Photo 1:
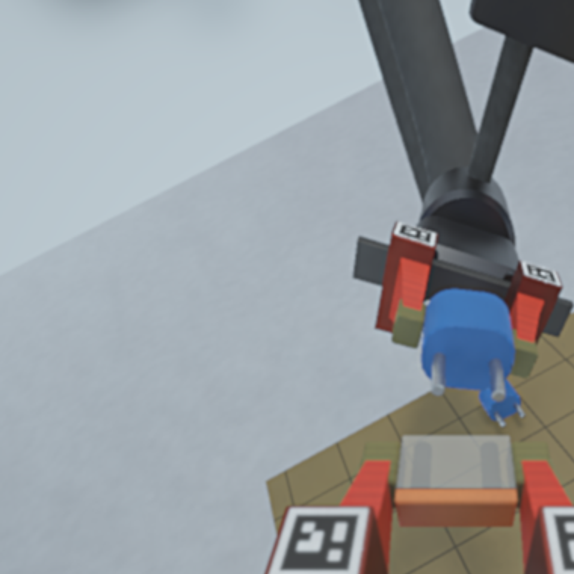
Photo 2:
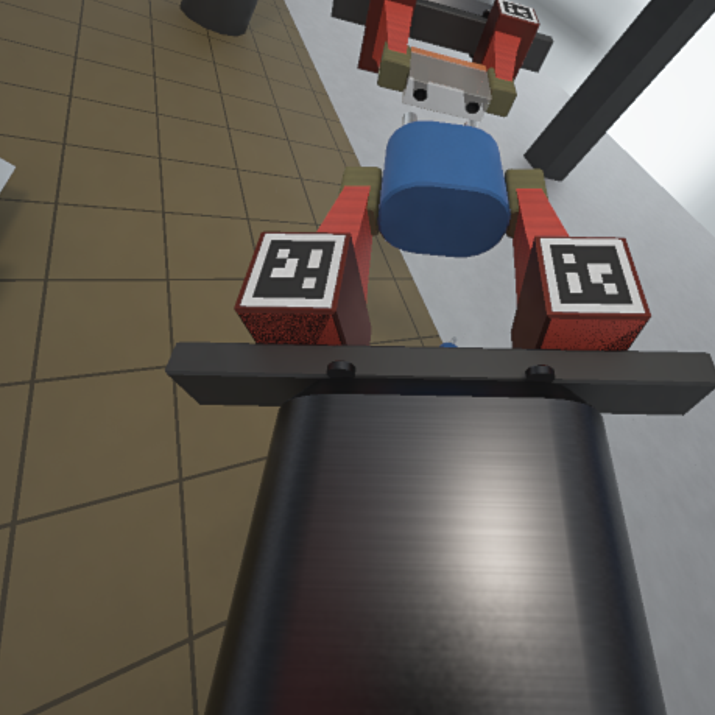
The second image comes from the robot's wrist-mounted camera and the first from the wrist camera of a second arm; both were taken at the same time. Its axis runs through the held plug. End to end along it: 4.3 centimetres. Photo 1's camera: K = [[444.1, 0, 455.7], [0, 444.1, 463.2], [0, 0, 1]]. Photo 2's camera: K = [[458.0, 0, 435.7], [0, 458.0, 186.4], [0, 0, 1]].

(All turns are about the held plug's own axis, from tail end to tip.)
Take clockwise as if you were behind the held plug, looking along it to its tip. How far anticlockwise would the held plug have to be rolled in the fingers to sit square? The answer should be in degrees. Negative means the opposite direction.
9
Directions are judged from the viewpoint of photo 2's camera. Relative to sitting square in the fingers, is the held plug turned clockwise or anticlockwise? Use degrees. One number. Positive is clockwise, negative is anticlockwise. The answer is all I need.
9
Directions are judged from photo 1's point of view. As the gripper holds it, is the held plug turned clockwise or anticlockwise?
Anticlockwise
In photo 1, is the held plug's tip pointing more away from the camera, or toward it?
Toward
